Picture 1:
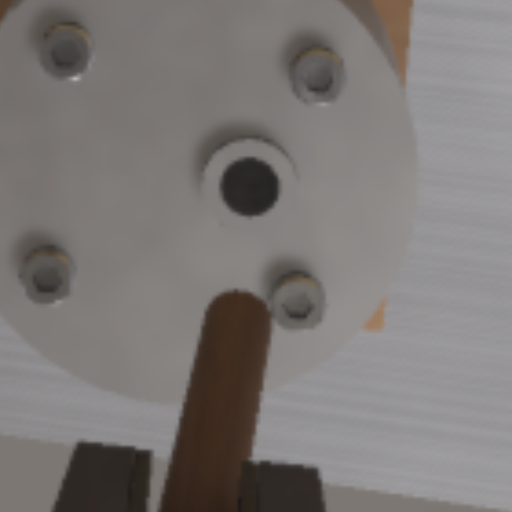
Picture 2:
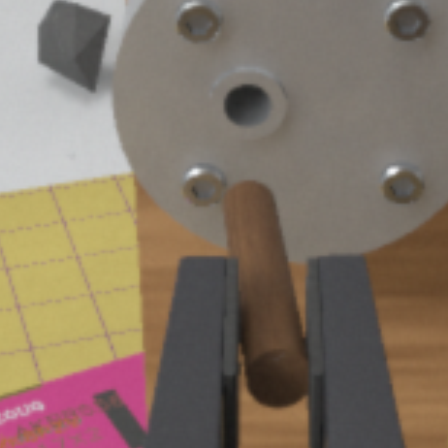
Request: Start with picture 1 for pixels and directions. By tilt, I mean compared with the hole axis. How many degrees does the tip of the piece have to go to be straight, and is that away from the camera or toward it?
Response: 7°, away from the camera
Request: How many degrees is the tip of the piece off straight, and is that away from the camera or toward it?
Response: 7°, toward the camera
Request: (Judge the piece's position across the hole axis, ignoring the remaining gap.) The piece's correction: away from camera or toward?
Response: Toward the camera.
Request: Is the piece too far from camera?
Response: Yes
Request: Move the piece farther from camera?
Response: No
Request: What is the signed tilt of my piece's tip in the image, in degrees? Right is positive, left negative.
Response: 5°
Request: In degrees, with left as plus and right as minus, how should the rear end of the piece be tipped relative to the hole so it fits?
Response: -5°
